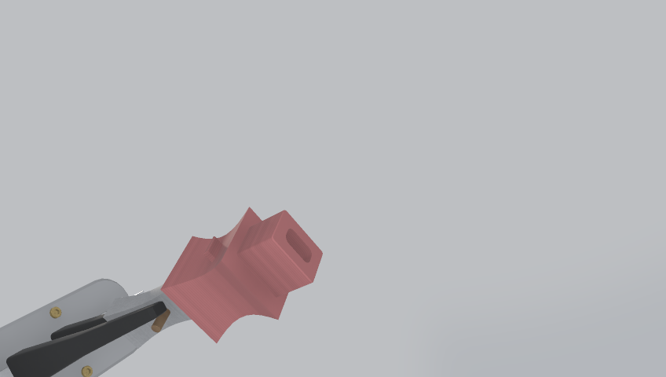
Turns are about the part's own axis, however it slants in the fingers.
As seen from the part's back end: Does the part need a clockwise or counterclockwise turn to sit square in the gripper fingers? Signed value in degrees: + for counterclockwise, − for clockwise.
23
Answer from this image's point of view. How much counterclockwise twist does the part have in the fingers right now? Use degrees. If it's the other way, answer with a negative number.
23
